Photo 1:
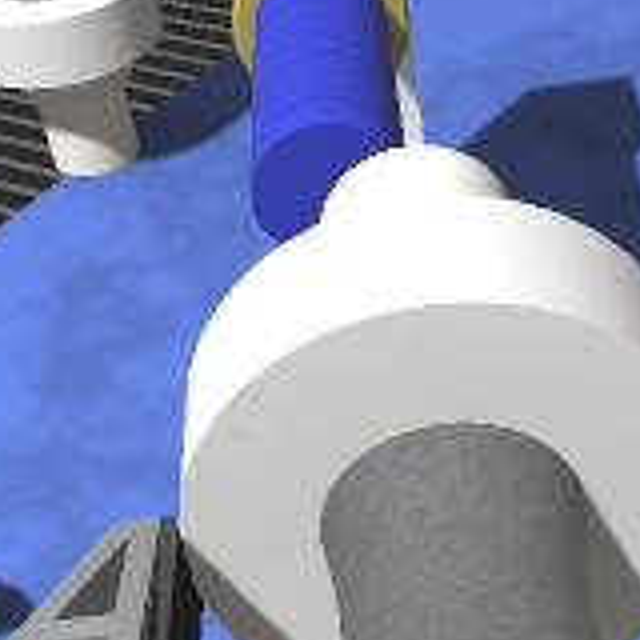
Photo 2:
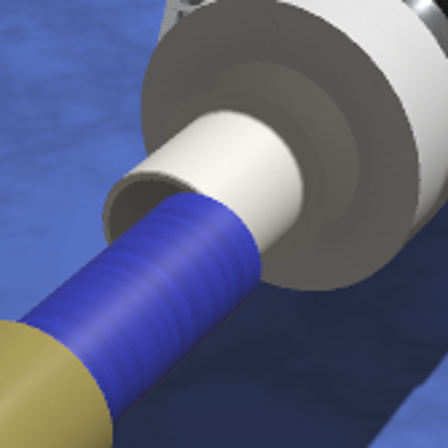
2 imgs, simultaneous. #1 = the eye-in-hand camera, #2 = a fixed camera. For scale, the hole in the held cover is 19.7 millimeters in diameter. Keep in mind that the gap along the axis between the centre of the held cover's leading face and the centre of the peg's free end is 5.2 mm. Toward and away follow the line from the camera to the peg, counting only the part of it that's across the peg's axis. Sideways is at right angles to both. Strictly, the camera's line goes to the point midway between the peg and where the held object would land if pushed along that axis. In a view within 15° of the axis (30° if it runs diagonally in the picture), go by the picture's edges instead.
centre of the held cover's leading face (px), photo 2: (167, 242)
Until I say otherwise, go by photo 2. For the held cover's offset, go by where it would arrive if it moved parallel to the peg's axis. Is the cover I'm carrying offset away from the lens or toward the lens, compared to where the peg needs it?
It's offset away from the lens.
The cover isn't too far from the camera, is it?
Yes, it is.
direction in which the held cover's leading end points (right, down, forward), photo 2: [-0.48, 0.53, -0.70]
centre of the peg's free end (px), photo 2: (204, 252)
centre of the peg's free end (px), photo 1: (330, 194)
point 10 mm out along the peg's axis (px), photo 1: (333, 242)
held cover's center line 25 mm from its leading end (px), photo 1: (434, 366)
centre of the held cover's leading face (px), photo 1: (418, 232)
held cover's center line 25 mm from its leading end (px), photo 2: (252, 169)
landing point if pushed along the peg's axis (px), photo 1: (415, 207)
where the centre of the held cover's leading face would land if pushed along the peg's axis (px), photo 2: (148, 258)
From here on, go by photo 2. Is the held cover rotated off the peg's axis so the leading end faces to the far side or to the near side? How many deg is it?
0°
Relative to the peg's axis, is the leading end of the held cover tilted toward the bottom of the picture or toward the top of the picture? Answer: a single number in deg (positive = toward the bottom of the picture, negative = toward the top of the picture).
0
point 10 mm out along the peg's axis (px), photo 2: (239, 221)
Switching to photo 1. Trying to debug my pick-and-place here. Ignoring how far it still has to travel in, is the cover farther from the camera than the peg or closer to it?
Farther
